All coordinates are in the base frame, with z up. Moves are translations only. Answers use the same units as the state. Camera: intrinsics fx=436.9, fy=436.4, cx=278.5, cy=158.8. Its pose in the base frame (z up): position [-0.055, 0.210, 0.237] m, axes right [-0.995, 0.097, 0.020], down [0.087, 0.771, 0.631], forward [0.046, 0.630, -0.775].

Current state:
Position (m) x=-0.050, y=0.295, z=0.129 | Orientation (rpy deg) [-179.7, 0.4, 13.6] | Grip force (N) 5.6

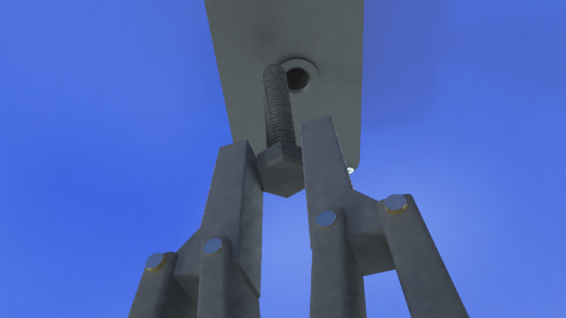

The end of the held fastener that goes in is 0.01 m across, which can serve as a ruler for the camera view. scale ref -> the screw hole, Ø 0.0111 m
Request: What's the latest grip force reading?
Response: 5.6 N
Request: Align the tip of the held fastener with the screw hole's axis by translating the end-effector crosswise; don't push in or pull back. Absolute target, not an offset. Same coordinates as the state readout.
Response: x=-0.059, y=0.304, z=0.129
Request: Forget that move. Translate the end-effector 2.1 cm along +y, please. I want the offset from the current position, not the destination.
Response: x=0.000, y=0.021, z=0.000
